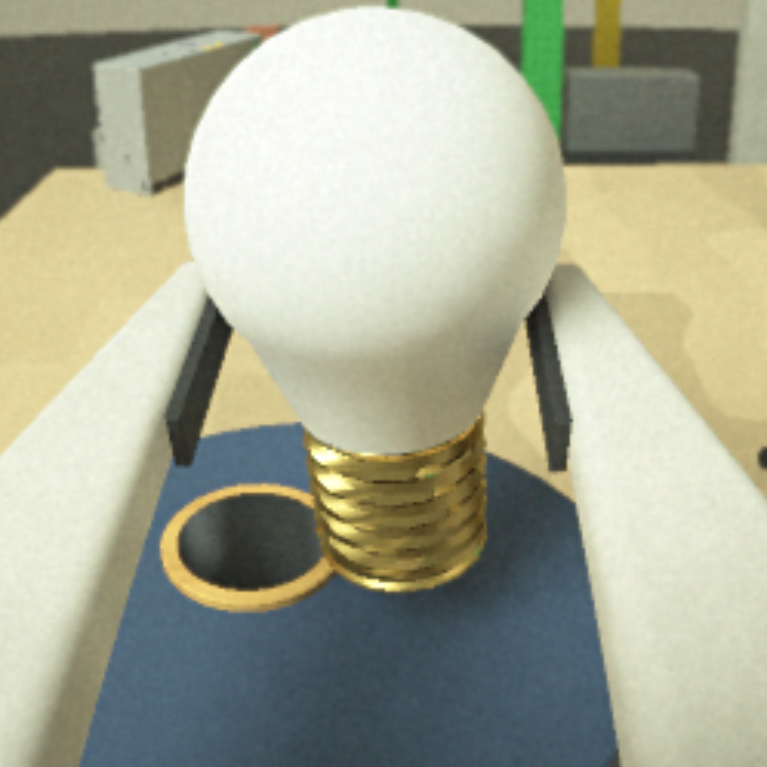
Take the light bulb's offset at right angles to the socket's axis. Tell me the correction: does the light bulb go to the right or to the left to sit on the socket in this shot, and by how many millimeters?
To the left, 24.4 millimeters
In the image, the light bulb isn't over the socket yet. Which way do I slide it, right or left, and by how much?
Left, 24.4 mm
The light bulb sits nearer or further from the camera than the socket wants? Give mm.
Nearer, 16.6 mm.
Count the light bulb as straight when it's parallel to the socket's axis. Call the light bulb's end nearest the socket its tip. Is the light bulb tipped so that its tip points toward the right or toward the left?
Its tip points toward the right.
